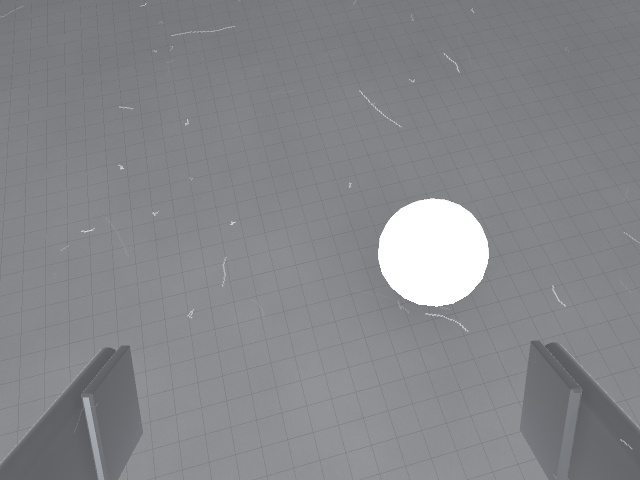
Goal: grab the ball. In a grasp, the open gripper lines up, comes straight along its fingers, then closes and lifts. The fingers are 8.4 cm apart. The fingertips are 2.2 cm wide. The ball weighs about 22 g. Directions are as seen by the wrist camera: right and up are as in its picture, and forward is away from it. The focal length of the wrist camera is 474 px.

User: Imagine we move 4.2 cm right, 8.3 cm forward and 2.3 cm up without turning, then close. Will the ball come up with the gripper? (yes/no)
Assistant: yes
